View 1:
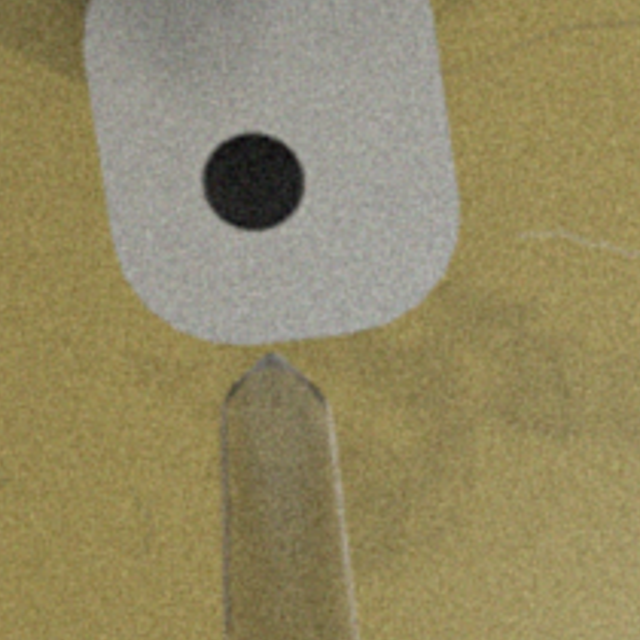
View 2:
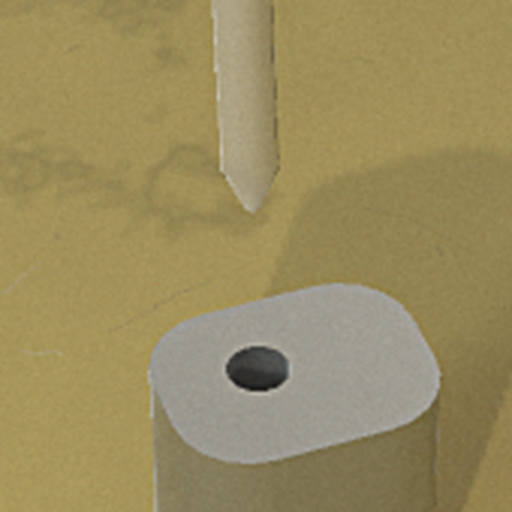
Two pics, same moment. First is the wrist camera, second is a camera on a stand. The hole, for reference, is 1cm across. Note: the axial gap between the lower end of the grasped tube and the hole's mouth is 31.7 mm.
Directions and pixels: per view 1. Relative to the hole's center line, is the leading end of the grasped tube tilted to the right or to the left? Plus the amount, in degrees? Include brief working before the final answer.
Leading end at (272, 365)
20 mm back along its center line: (283, 528)
If it were straight, that would be at (305, 525)
The difference has a component of 22.2 px to the left
At about 14.5 px/mm, that's 22.2 / 14.5 = 1.5 mm
Its tail end leans asin(1.5 / 20) = 4° that way, so its leading end points to the right
Answer: 4 degrees right
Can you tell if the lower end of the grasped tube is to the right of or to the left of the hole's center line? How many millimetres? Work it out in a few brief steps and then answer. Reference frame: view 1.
Leading end at (272, 365), hole at (253, 182)
Gap along the axis ≈ 31.7 mm
Pushed straight in, it lands at (235, 184)
Its miss has a component of 18.2 px to the left
Scale that way ≈ 10.29 px/mm
Offset = 18.2 / 10.29 = 1.8 mm
Answer: 1.8 mm left
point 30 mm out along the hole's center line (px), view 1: (291, 350)
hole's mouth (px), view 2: (258, 368)
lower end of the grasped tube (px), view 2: (252, 207)
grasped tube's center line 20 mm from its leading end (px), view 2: (247, 96)
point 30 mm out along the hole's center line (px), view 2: (256, 224)
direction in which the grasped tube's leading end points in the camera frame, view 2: [0.03, 0.71, 0.70]
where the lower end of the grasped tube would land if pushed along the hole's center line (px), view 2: (254, 361)
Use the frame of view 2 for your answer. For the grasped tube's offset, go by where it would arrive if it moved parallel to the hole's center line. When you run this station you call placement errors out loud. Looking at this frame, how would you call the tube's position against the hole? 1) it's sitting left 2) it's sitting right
1
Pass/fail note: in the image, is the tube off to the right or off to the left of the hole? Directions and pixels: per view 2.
Off to the left
